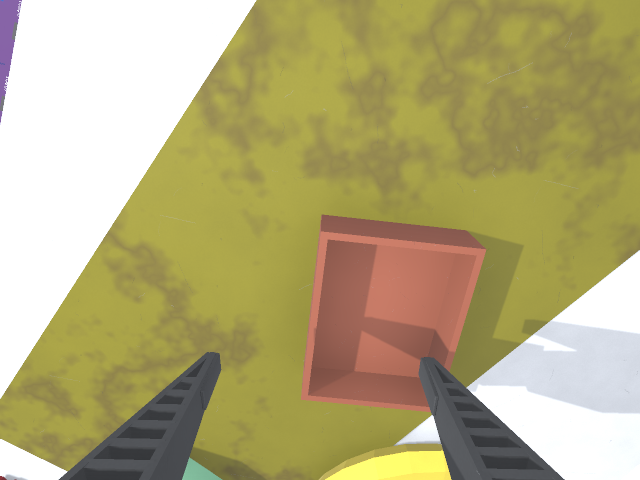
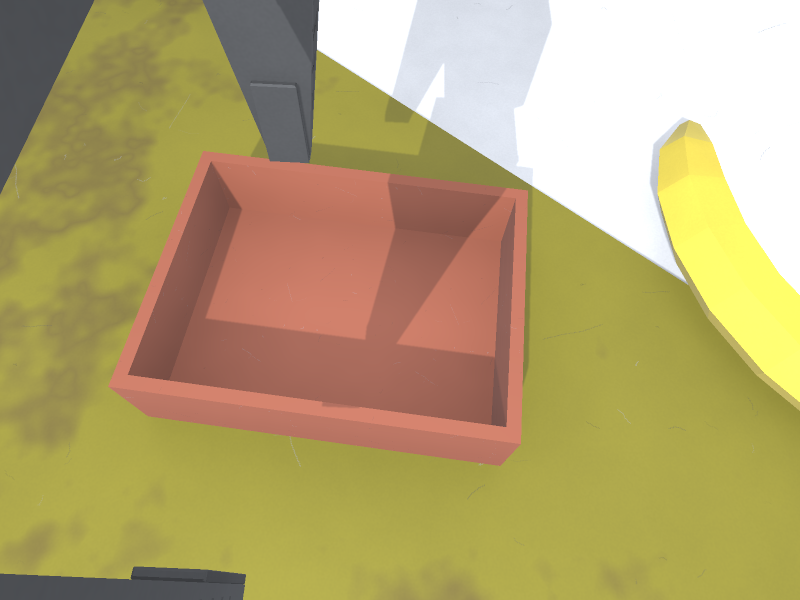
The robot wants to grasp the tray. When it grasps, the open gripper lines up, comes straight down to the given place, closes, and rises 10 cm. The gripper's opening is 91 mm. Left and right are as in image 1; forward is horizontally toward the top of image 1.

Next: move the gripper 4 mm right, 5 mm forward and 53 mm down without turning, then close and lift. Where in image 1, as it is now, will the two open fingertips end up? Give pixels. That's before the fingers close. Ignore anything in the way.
[250, 293] and [404, 296]

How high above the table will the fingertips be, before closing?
16 mm

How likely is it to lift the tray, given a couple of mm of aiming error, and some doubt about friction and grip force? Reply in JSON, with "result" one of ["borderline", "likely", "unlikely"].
{"result": "likely"}

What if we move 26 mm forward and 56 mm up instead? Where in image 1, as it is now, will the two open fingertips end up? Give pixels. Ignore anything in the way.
[159, 419] and [475, 427]

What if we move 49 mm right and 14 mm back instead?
[327, 385] and [521, 390]

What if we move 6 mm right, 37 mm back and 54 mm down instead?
[258, 351] and [402, 354]

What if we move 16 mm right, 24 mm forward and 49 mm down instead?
[269, 267] and [432, 270]
